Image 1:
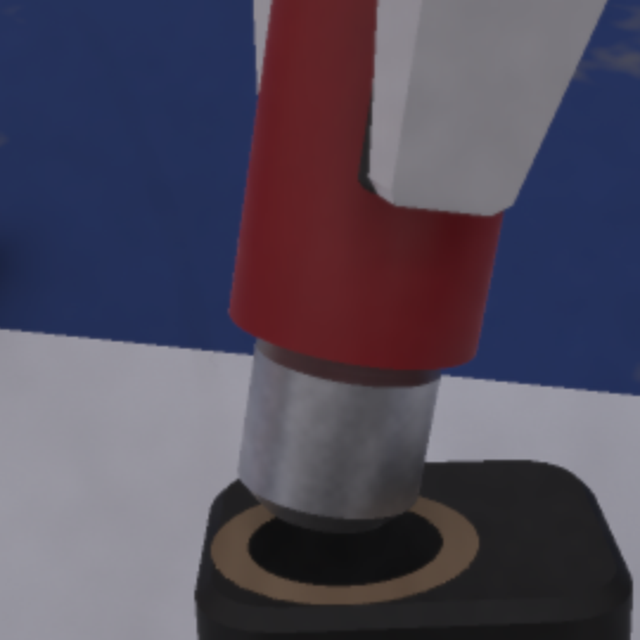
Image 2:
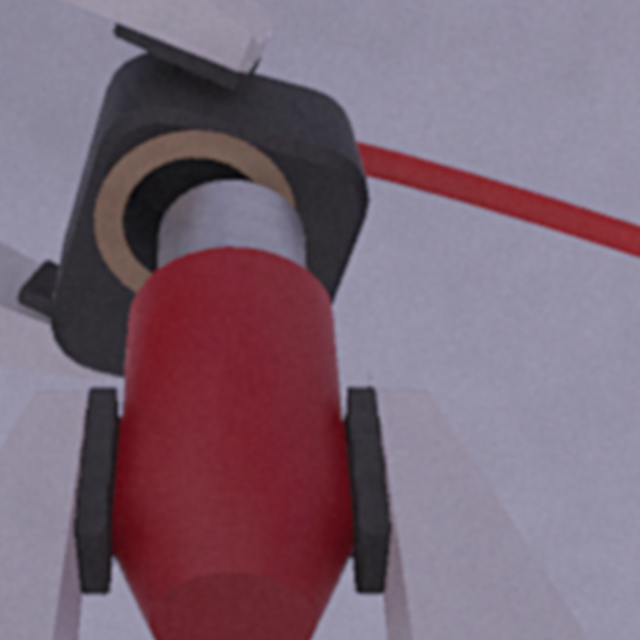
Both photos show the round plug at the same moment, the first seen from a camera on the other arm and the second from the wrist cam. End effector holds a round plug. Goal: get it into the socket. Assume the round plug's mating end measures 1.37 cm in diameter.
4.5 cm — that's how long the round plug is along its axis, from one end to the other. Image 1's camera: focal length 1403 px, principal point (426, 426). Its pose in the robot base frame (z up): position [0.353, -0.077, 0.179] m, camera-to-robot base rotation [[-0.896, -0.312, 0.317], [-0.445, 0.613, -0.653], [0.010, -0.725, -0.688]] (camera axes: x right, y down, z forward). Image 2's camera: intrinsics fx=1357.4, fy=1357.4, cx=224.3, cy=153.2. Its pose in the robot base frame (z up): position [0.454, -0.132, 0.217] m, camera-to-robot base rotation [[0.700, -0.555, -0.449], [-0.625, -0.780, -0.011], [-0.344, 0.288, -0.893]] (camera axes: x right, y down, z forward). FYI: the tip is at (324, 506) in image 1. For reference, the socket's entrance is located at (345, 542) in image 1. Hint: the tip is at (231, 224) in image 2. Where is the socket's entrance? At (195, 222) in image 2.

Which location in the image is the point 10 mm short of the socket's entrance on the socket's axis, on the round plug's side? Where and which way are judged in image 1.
(341, 415)
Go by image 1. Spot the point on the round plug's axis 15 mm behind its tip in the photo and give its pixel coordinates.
(355, 316)
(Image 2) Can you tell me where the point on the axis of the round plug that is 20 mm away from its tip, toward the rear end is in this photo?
(232, 373)
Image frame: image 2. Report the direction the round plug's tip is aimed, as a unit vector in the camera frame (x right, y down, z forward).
[0.00, -0.59, 0.81]
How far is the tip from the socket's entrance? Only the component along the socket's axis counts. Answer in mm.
1.5 mm
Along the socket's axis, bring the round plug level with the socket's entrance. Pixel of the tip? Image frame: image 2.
(231, 217)
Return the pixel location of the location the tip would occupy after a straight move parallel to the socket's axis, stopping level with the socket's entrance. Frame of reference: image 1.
(324, 524)
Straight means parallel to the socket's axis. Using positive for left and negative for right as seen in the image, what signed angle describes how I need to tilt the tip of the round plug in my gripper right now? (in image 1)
-11°
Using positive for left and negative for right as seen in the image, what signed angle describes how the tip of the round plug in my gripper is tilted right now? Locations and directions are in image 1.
11°
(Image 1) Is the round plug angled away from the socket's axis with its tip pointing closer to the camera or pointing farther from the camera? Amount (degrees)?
2 deg closer
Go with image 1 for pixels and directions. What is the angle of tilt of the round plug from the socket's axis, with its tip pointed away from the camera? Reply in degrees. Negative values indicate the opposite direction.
-2
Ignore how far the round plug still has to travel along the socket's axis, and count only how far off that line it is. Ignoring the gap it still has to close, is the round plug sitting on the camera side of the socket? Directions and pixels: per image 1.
No
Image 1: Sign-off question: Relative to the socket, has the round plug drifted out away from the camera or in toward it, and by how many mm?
Out away from the camera, 3.2 mm
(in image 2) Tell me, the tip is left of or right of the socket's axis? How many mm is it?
3.5 mm right
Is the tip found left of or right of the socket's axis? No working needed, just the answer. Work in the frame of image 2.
right
